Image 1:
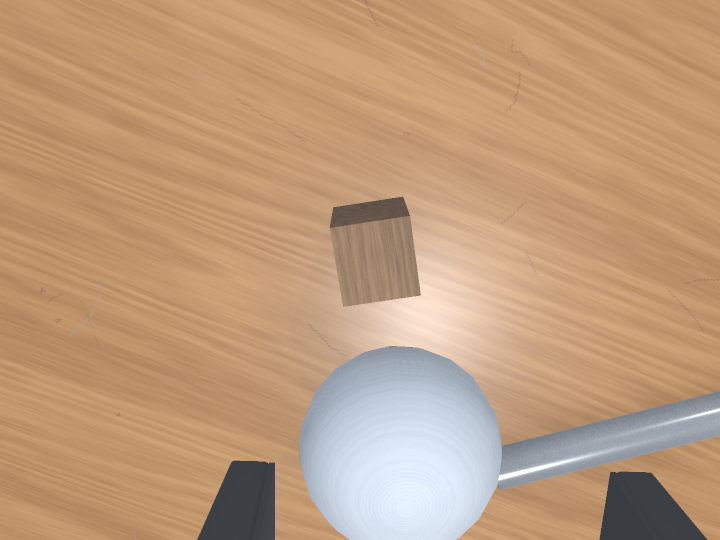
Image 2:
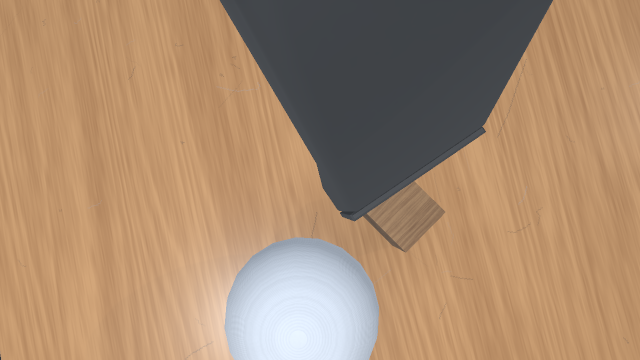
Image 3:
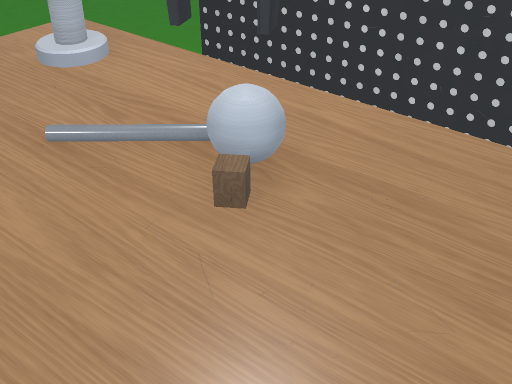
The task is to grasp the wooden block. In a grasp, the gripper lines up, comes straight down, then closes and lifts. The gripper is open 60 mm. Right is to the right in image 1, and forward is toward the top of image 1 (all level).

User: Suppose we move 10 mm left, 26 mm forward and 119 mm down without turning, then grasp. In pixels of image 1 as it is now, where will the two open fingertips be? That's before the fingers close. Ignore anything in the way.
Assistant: (284, 228) and (459, 233)

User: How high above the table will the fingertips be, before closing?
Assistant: 18 mm

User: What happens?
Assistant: It's held firmly, and lifts cleanly.
